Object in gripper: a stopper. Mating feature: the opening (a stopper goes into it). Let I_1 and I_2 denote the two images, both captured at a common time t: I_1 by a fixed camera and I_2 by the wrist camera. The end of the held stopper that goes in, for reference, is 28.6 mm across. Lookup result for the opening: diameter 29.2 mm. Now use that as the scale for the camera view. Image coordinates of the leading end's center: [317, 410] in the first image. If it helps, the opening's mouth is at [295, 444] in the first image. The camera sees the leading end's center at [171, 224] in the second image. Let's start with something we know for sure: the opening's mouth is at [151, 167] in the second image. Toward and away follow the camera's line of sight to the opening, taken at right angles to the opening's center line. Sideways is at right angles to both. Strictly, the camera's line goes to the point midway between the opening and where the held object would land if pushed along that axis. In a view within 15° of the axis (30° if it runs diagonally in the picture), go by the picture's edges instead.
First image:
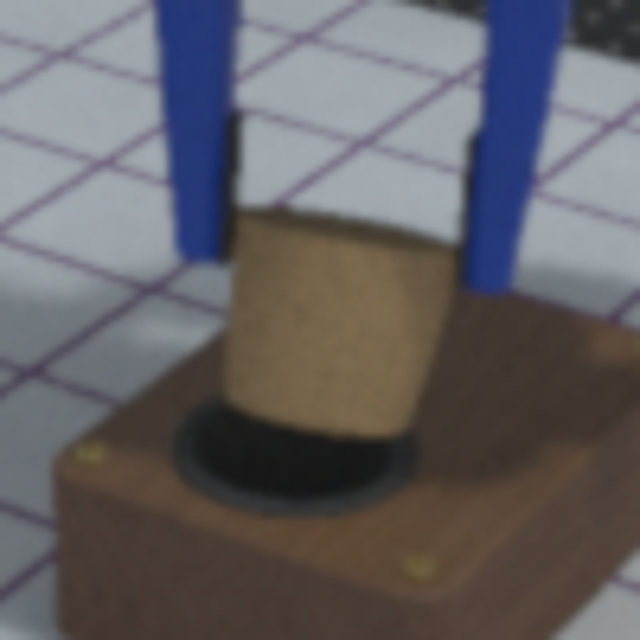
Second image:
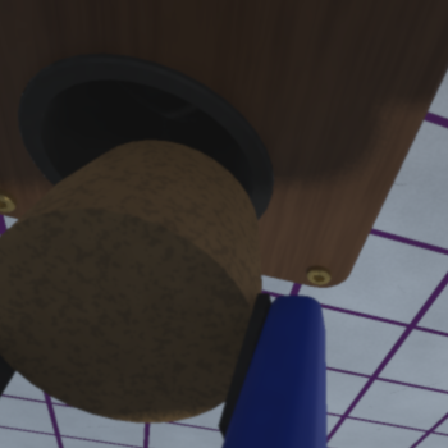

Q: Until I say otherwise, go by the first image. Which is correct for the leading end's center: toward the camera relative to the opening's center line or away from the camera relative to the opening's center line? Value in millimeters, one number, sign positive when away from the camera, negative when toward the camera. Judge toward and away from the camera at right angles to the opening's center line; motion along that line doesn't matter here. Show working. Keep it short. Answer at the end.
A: The first image: leading end at [317, 410], opening at [295, 444]
The second image: leading end at [171, 224], opening at [151, 167]
Let g be the gap along the axis, d the offset away from the first image's camera, and s the offset to the right in the first image
s ≈ 2.8 mm
In the first image it looks 4.7 mm out along the axis: 0.86 g + 0.52 d = 4.7
In the second image it looks 6.7 mm out along the axis: 0.75 g - 0.5 d - 0.42 s = 6.7
Solving: g = 7.9 mm, d = -4.0 mm
So: -4.0

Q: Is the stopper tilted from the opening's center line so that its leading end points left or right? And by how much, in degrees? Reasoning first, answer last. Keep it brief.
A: Leading end at [317, 410]
20 mm back along its center line: [343, 265]
If it were straight, that would be at [321, 279]
The difference has a component of 21.6 px right
At about 7.54 px/mm, that's 21.6 / 7.54 = 2.9 mm
Its rear end leans asin(2.9 / 20) = 8° that way, so its leading end points left
So: Left, 8°

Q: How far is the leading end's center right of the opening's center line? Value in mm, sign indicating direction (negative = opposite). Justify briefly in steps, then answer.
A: Leading end at [317, 410], opening at [295, 444]
Gap along the axis ≈ 7.8 mm
Pushed straight in, it lands at [315, 460]
Its miss has a component of 20.6 px right
Scale that way ≈ 7.28 px/mm
Offset = 20.6 / 7.28 = 2.8 mm
So: +2.8

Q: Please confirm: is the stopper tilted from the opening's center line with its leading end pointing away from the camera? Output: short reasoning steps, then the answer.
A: If it were straight, the stopper would be seen about 59° from end-on
It's seen about 79° from end-on
Its rear end leans 79 - 59 = 20° away from the camera, so its leading end points toward the camera
So: No
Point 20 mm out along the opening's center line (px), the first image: [299, 317]
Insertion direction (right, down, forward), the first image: [-0.02, 0.83, 0.56]
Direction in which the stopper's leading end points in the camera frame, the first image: [-0.17, 0.96, 0.24]
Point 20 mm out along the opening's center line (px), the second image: [118, 278]
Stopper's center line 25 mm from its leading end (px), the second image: [122, 329]
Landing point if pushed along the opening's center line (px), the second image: [182, 184]

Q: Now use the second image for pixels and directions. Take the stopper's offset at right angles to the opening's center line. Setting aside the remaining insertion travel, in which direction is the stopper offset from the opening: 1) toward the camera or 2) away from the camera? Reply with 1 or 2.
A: 2

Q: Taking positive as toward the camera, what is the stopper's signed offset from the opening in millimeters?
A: -1.3 mm
